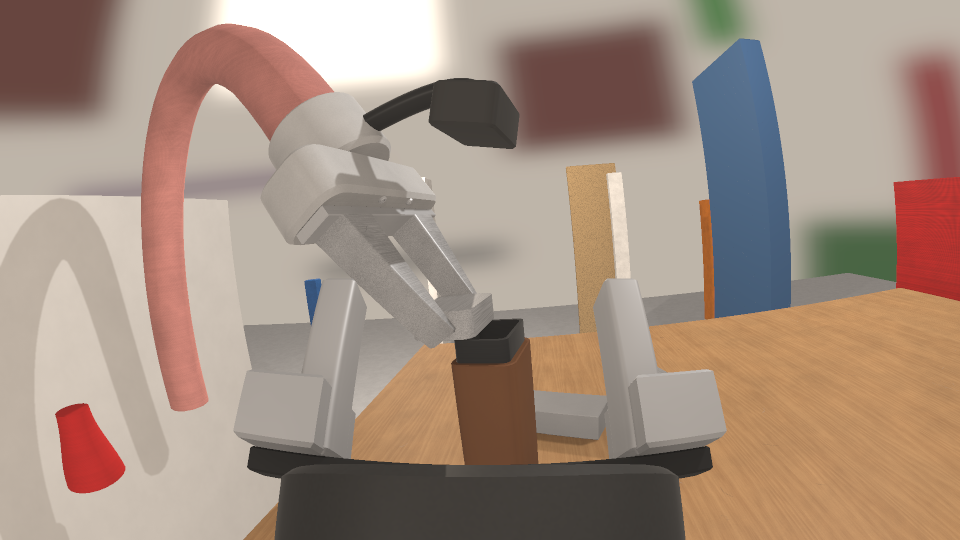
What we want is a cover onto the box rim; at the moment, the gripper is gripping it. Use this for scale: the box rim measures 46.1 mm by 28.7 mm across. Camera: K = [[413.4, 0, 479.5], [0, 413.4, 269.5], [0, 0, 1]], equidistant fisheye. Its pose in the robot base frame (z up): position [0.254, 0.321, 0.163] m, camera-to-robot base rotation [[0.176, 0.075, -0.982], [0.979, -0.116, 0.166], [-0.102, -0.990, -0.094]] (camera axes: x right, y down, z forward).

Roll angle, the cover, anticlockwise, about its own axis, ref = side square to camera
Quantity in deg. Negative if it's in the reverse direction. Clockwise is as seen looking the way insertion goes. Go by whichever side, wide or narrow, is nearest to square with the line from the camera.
-20.3
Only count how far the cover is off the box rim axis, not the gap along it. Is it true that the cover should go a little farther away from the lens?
No
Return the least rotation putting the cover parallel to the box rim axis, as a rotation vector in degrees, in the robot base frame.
[0, 0, 0]
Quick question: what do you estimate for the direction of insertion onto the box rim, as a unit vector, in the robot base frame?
[0.00, 0.00, -1.00]
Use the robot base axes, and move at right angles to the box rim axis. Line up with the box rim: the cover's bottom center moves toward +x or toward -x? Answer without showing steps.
+x
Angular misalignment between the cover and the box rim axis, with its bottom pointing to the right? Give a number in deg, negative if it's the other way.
+0.4
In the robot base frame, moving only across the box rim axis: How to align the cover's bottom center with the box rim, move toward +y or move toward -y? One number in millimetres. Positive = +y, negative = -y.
+17.6
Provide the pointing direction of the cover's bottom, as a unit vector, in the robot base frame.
[0.00, 0.01, -1.00]
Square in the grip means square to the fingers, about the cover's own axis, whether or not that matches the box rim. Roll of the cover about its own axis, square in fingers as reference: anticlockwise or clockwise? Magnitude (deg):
0.0°
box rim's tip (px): [490, 328]
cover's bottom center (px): [456, 327]
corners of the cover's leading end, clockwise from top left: [410, 341], [444, 318], [496, 316], [472, 339]
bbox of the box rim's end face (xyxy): [451, 318, 524, 341]
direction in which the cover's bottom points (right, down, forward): [0.11, 0.99, 0.09]
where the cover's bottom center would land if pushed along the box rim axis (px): [456, 329]
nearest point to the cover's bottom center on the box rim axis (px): [490, 327]
